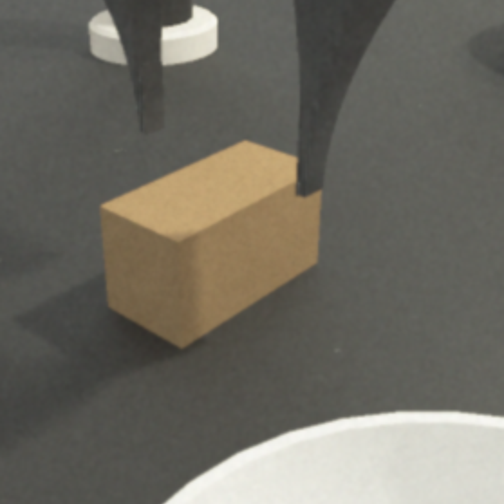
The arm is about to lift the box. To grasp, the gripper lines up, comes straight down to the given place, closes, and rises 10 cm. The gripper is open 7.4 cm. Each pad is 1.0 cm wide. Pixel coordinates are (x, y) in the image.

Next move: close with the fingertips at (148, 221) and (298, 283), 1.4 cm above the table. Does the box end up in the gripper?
Yes
